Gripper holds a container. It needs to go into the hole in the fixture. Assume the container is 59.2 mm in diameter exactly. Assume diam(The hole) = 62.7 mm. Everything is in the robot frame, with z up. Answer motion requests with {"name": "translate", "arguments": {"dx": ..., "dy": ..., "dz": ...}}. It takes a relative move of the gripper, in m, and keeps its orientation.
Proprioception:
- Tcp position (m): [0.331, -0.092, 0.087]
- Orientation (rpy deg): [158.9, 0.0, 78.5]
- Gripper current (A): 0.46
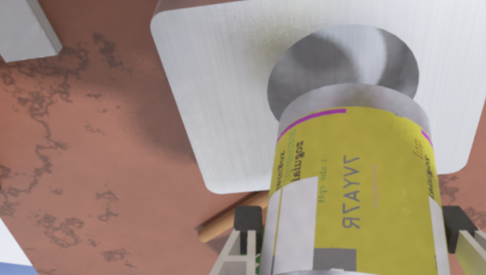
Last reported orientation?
[158.9, 0.0, 78.5]
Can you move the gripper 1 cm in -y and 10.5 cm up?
{"name": "translate", "arguments": {"dx": 0.000, "dy": -0.010, "dz": 0.105}}
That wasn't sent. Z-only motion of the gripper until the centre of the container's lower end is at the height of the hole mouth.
{"name": "translate", "arguments": {"dx": 0.000, "dy": 0.000, "dz": -0.014}}
